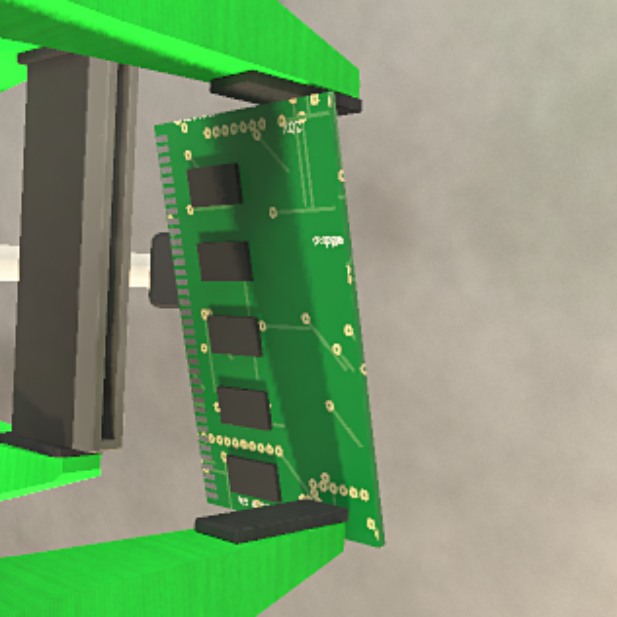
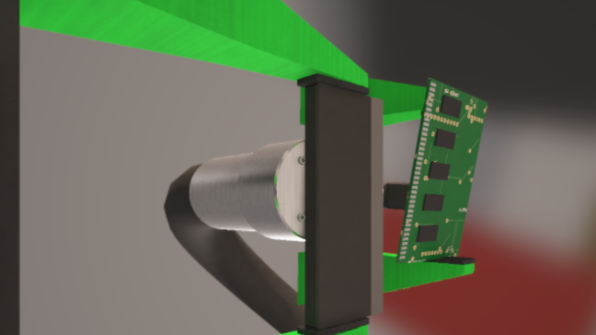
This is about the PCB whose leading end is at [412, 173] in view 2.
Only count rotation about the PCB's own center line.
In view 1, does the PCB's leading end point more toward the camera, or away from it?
Away
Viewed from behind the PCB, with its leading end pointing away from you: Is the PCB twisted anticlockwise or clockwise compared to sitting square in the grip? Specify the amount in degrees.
Anticlockwise, 11.9 degrees
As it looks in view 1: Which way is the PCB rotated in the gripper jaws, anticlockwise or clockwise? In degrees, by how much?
Anticlockwise, 11.9 degrees
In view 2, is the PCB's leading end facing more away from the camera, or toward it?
Toward
